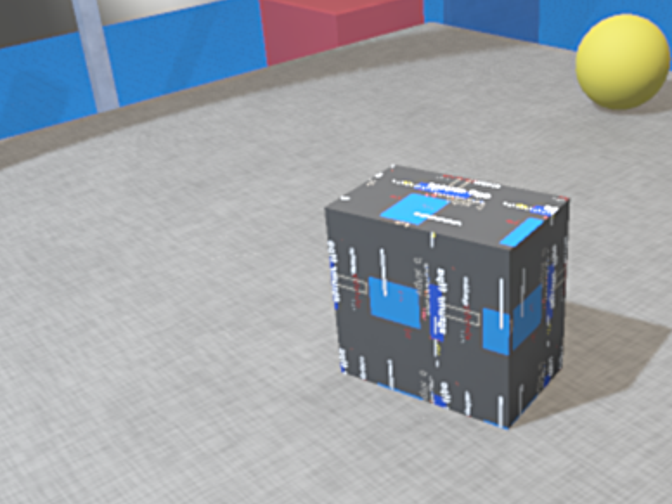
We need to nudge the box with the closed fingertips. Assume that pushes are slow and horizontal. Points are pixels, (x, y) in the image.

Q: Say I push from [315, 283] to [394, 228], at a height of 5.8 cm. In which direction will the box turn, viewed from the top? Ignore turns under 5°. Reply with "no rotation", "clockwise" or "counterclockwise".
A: clockwise
